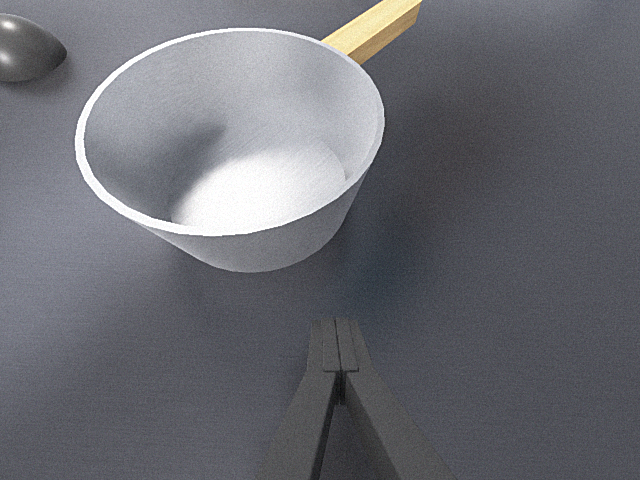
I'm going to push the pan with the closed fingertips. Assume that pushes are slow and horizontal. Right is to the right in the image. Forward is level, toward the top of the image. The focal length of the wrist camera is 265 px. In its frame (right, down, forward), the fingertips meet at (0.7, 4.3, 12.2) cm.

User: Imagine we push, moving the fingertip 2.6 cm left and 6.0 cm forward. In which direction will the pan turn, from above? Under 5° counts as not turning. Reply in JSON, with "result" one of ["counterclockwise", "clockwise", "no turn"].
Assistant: {"result": "no turn"}

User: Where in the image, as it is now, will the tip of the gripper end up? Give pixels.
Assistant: (284, 220)

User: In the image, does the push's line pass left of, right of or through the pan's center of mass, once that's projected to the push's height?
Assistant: Through it
